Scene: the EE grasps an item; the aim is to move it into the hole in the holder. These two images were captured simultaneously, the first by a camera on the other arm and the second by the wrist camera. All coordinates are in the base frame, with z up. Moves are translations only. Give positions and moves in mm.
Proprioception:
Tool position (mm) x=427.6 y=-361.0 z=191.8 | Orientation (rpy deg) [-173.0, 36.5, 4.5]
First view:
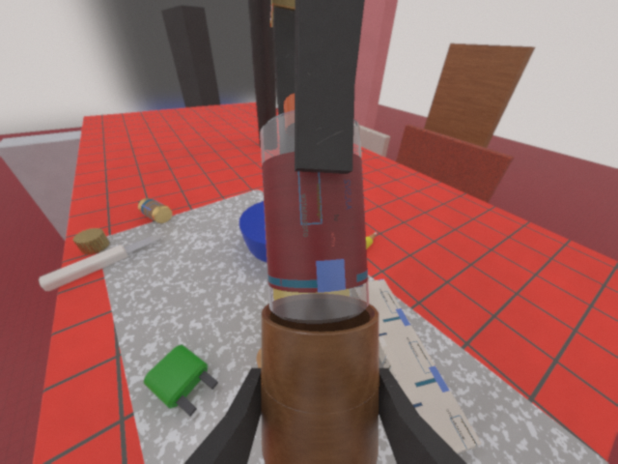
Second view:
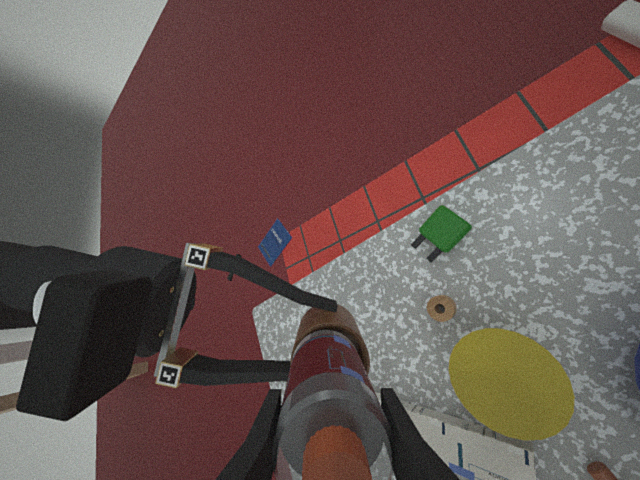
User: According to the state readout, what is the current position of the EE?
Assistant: x=427.6 y=-361.0 z=191.8
